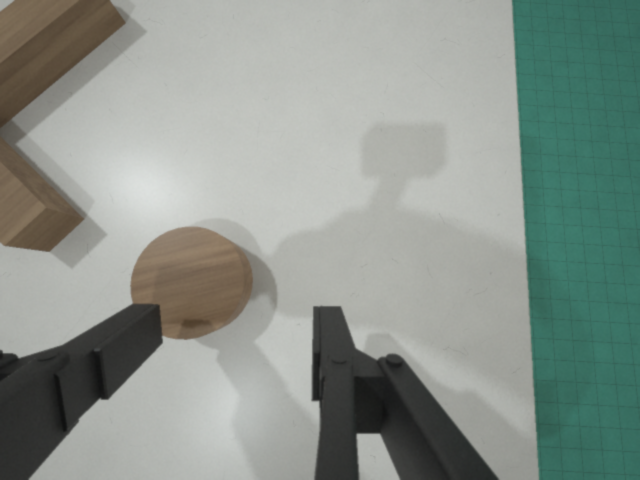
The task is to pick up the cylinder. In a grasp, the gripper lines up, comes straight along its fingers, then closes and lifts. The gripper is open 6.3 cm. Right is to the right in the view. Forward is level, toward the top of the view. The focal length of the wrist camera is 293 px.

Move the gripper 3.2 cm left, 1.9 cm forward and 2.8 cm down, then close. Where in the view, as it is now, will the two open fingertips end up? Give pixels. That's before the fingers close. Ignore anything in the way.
(132, 278) and (253, 280)

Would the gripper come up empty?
No
